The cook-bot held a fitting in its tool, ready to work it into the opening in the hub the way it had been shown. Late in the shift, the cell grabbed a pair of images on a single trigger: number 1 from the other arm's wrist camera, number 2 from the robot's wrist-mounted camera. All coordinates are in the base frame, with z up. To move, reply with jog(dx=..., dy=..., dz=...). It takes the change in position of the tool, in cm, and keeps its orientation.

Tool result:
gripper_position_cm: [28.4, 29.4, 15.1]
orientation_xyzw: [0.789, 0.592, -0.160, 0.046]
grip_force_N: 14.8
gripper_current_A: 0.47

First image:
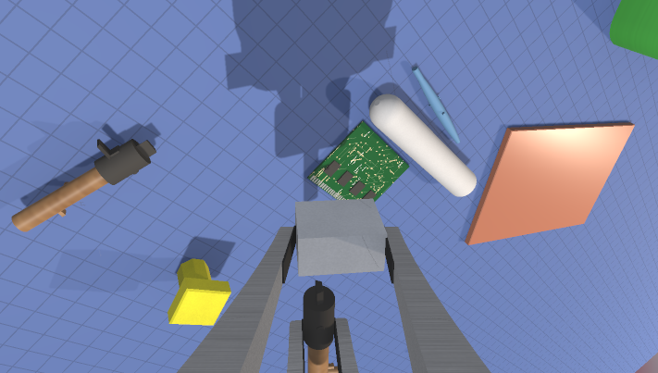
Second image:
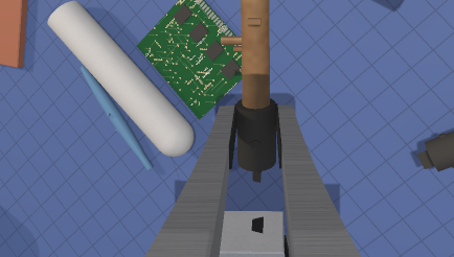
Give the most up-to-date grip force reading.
14.8 N

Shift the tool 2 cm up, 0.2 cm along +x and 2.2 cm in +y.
jog(dx=0.2, dy=2.2, dz=2.0)
